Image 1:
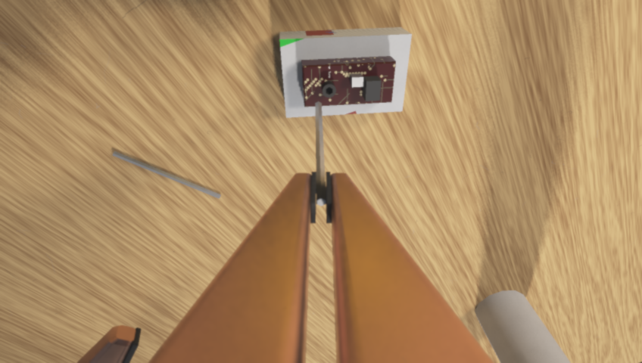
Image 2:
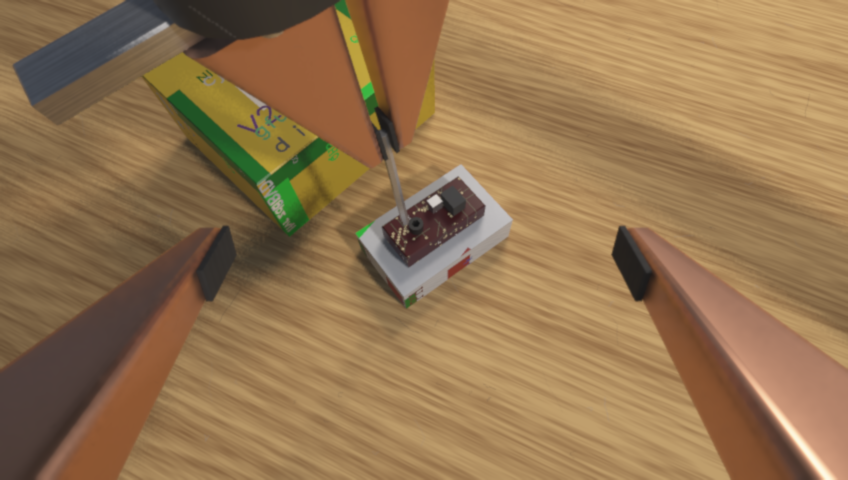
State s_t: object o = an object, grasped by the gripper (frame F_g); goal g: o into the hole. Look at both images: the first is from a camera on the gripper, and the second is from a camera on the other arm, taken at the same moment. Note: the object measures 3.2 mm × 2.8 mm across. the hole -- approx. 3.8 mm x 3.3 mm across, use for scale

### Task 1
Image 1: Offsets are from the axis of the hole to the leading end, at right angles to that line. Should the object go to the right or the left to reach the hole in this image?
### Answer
The right
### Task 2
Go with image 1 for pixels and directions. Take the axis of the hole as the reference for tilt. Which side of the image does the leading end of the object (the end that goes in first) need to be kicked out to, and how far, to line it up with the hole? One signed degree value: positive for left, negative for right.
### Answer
5°
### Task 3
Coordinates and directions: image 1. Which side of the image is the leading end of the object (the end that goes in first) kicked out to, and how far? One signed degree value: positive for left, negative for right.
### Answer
-5°
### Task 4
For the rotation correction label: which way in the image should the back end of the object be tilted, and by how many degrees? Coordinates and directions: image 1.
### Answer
Right, 5°
